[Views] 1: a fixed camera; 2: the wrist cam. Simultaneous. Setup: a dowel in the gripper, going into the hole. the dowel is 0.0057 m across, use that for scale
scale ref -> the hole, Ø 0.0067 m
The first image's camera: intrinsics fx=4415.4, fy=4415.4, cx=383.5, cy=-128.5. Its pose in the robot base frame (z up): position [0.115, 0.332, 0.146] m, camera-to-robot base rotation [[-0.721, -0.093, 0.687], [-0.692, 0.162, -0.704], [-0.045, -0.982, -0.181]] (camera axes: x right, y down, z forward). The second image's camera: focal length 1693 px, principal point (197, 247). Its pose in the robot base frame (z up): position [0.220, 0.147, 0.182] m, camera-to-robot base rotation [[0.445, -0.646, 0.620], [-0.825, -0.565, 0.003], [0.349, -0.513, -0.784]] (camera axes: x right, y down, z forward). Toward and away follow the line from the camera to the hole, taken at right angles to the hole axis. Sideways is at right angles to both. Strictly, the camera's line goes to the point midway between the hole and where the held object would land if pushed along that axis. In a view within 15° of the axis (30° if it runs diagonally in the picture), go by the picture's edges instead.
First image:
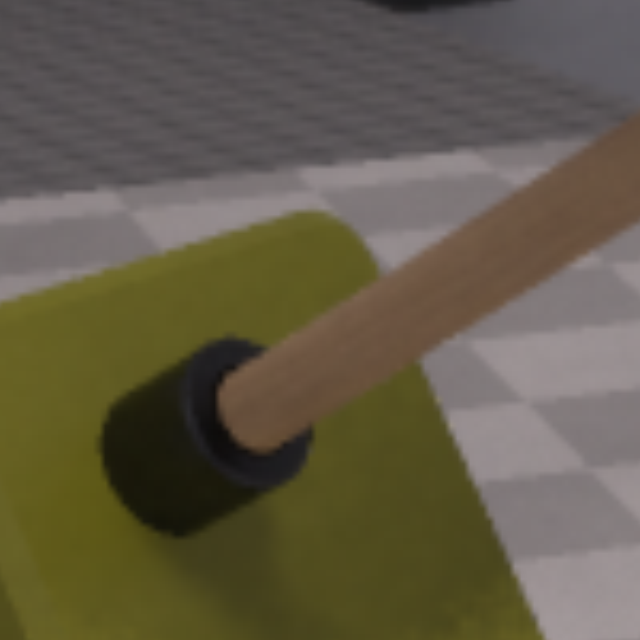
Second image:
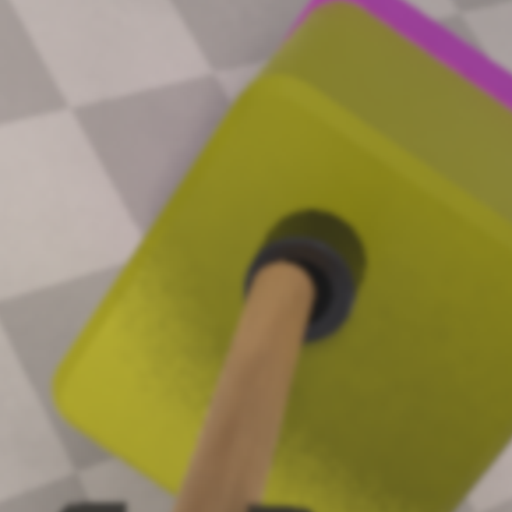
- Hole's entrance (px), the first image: (251, 410)
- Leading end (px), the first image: (250, 412)
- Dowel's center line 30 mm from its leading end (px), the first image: (541, 228)
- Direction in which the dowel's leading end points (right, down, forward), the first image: [-0.62, 0.46, 0.64]
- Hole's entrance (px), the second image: (298, 292)
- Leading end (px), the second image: (282, 291)
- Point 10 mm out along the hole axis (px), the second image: (281, 328)
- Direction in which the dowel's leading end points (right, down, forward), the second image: [0.15, -0.30, 0.94]
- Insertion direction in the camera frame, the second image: [0.20, -0.29, 0.93]
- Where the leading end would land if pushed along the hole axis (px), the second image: (284, 286)
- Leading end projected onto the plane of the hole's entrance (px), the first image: (238, 419)
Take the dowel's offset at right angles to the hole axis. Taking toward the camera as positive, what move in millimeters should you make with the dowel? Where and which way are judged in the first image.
-1.4 mm
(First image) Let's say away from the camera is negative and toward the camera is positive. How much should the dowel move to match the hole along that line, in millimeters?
-1.4 mm
